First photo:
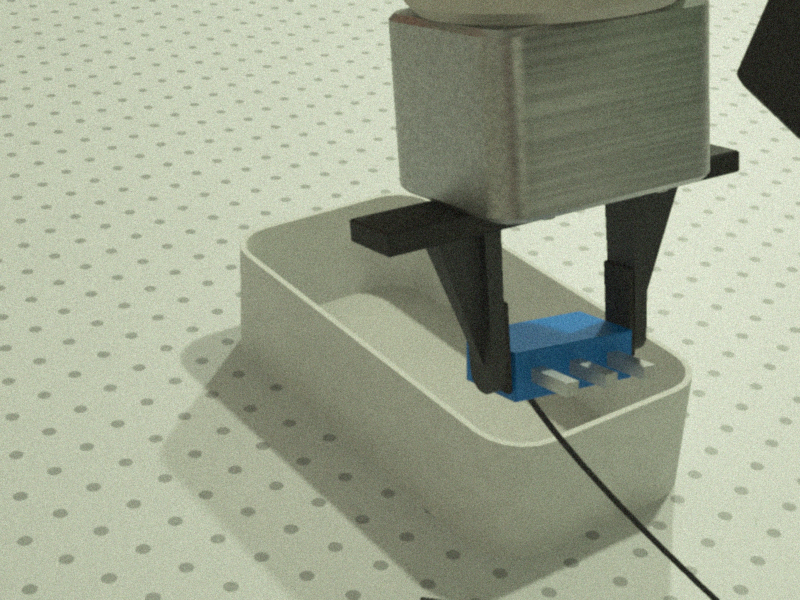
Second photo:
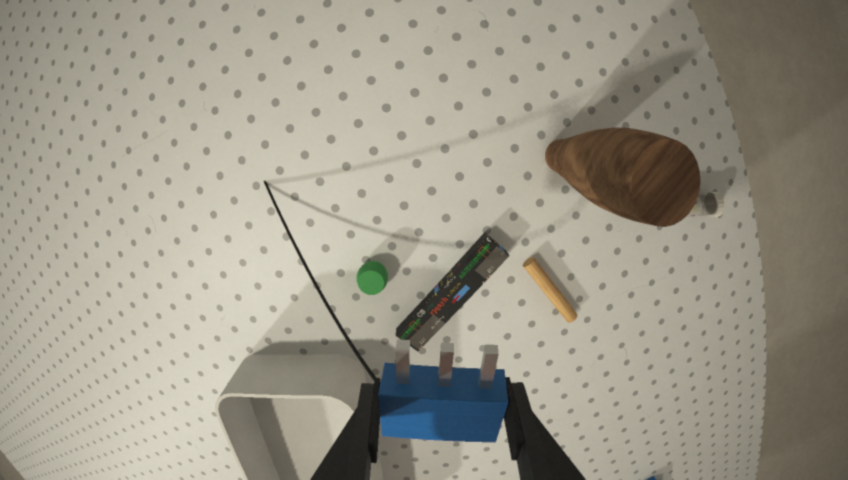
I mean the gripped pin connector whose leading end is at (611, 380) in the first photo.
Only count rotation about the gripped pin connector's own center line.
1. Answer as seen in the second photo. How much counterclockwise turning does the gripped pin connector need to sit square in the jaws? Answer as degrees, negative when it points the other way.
+5

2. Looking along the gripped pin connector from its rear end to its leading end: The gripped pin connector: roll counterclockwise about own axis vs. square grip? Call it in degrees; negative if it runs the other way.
+5

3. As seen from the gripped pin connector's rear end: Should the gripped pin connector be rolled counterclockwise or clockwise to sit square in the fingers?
clockwise
